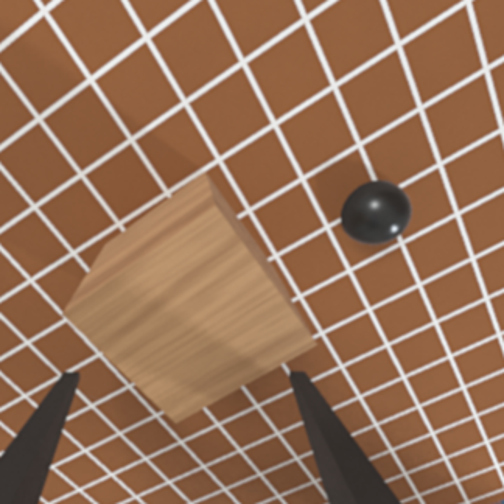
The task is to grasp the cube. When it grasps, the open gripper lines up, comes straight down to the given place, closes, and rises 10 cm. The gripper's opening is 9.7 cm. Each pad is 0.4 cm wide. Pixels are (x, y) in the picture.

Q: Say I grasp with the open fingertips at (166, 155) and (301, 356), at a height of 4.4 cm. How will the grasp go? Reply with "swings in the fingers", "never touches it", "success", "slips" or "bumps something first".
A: success
